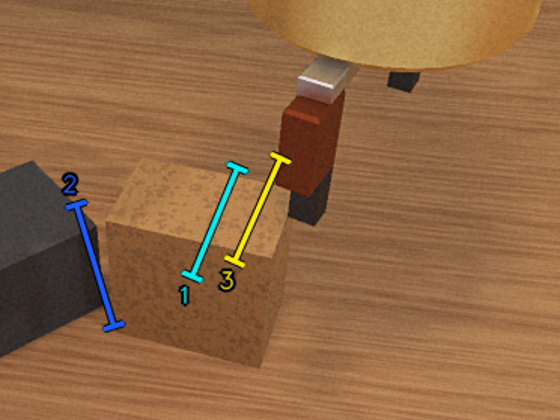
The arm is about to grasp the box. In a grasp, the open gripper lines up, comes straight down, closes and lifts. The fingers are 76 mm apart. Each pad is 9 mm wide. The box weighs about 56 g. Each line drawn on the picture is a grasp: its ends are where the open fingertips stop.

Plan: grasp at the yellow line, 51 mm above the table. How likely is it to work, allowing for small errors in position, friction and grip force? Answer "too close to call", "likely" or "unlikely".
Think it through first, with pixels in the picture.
Open fingertips: (234, 261) and (280, 158)
Way in: a finger hits the box at (245, 233).
Answer: unlikely
